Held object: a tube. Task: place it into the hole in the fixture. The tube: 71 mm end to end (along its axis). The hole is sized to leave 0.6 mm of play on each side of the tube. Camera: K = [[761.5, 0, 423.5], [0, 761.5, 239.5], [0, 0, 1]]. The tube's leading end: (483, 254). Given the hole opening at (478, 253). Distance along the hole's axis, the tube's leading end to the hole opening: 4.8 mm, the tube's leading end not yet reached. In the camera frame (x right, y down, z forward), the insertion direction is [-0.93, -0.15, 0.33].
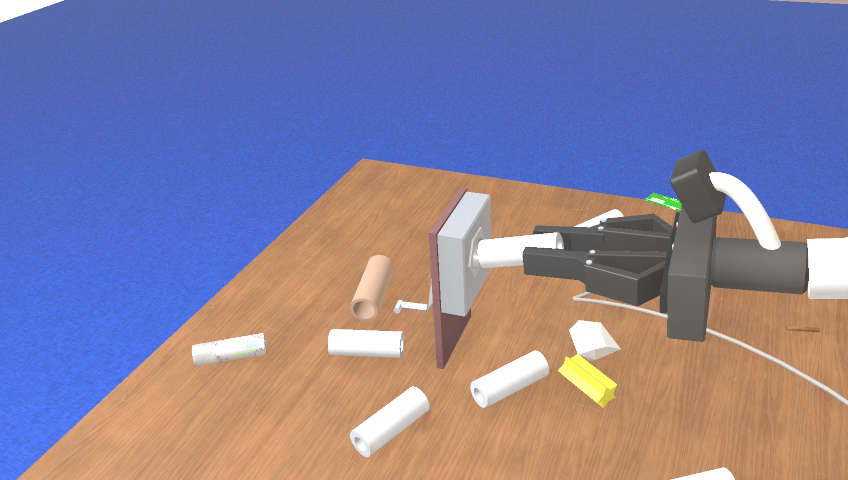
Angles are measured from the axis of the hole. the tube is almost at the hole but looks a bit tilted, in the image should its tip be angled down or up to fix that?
its tip should be angled up.
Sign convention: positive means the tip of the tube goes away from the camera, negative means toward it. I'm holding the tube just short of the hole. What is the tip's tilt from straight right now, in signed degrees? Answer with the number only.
8
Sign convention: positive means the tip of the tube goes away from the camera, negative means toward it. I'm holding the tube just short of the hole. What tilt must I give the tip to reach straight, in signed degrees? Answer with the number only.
-8
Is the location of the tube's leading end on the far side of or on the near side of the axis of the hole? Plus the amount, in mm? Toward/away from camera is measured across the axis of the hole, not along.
Can't tell exactly from this view: somewhere between 11.0 mm to the near side and 4.0 mm to the far side. A closer look or another angle would help.
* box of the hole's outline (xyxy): [473, 238, 482, 267]
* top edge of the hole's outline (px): (480, 238)
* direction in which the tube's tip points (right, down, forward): [-0.89, 0.09, 0.44]
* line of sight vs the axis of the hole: 75°
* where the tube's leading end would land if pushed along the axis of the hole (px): (478, 253)
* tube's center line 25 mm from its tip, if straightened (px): (510, 258)
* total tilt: 15°
